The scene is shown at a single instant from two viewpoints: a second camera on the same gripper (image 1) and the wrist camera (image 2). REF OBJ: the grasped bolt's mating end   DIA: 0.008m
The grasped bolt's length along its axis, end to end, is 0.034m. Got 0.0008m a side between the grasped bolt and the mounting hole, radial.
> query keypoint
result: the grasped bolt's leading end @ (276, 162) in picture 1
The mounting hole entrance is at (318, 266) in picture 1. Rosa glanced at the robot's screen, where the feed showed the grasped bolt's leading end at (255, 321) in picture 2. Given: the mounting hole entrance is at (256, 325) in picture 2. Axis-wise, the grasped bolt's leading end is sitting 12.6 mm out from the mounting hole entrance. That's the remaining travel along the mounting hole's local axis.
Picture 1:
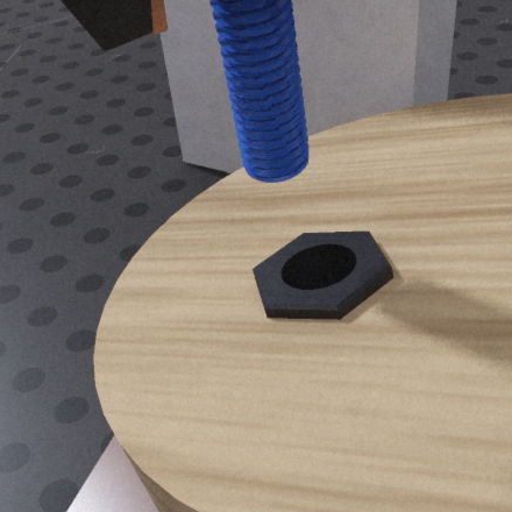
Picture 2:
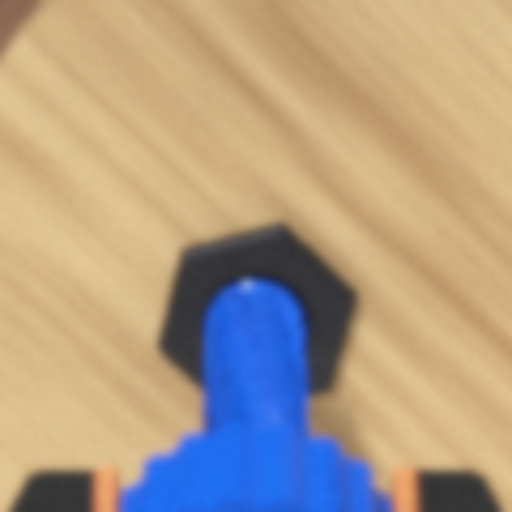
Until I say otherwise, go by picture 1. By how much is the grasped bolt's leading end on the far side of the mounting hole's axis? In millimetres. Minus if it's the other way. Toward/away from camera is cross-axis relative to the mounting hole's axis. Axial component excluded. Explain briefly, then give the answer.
Picture 1: tip at (276, 162), mounting hole at (318, 266)
Picture 2: tip at (255, 321), mounting hole at (256, 325)
Let g be the gap along the axis, d the offset away from picture 1's camera, and s the offset to the right in picture 1
s ≈ -1.8 mm
In picture 1 it looks 13.0 mm out along the axis: 0.83 g + 0.55 d + 0.01 s = 13.0
In picture 2 it looks -0.3 mm out along the axis: 0.34 g - 0.89 d + 0.32 s = -0.3
Solving: g = 12.7 mm, d = 4.5 mm
Answer: 4.5
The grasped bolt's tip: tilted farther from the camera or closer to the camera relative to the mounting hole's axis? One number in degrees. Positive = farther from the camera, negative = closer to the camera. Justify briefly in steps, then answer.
If it were straight, the grasped bolt would be seen about 65° from end-on
It's seen about 52° from end-on
Its back end leans 65 - 52 = 13° closer to the camera, so its tip points farther from the camera
Answer: 13
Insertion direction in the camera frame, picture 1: [0.27, 0.74, 0.62]
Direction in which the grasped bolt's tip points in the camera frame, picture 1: [0.16, 0.59, 0.79]
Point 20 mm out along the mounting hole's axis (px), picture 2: (256, 412)
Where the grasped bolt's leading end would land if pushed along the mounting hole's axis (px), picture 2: (255, 272)
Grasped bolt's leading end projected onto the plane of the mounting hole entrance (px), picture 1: (300, 250)
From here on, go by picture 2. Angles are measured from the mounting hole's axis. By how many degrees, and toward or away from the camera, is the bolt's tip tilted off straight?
14 degrees, toward the camera.
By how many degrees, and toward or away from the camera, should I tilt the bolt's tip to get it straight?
14 degrees, away from the camera.
